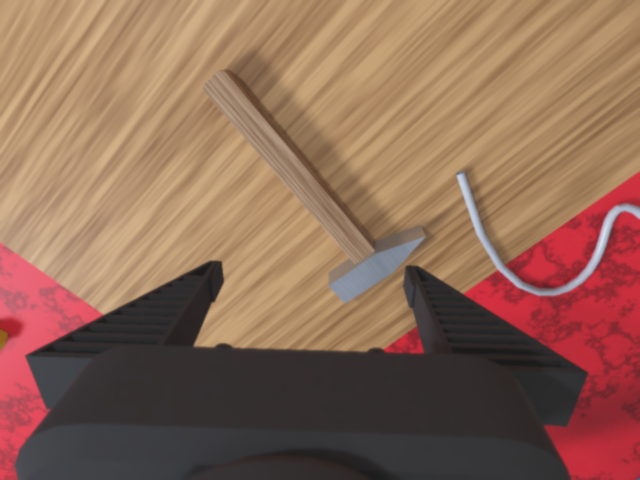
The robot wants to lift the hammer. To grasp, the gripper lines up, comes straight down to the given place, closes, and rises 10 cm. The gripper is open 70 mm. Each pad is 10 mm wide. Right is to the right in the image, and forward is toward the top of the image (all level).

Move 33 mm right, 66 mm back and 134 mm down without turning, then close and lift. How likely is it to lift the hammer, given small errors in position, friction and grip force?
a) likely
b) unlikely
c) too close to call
c

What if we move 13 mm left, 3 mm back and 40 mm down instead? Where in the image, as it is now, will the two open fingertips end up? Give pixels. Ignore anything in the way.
[217, 236] and [362, 239]

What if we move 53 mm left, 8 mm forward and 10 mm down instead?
[97, 239] and [268, 243]

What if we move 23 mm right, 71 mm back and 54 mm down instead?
[298, 330] and [417, 334]

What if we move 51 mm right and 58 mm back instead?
[349, 385] and [507, 390]

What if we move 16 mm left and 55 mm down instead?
[220, 217] and [356, 220]

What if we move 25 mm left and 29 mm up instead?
[125, 315] and [341, 321]

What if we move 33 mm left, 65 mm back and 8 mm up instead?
[160, 404] and [317, 409]

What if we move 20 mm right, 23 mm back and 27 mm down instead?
[285, 286] and [433, 289]
